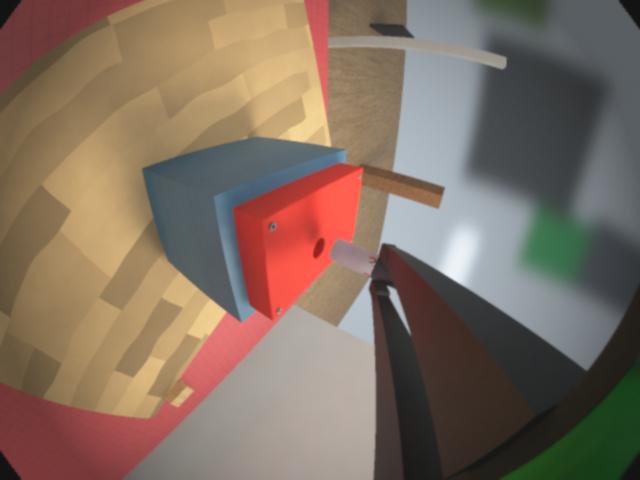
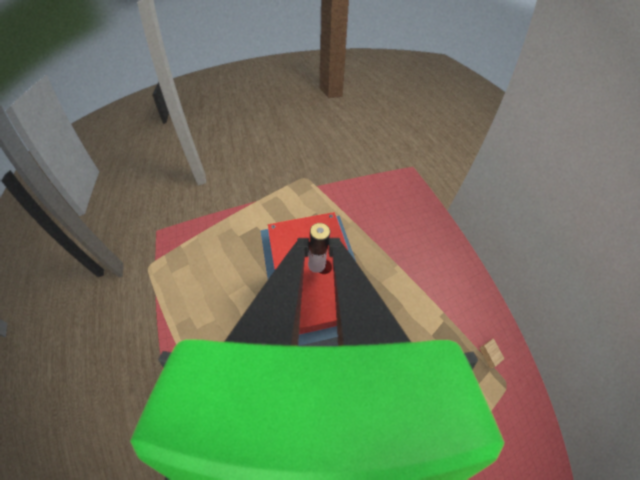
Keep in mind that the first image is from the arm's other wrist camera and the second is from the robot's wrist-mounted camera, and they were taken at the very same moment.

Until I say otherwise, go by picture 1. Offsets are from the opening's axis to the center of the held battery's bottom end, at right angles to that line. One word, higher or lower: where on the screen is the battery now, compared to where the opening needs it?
higher
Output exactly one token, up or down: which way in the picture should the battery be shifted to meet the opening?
down
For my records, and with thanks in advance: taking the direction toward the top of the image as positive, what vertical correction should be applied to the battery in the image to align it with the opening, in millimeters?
-3.6 mm
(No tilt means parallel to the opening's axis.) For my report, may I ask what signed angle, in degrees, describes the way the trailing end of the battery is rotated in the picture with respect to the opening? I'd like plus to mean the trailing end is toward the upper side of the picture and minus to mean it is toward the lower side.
-2.5°
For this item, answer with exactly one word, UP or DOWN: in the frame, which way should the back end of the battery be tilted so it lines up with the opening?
UP
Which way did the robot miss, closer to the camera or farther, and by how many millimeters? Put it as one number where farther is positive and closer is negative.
-8.2 mm
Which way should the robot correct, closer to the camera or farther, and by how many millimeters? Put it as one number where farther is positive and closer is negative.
+8.2 mm
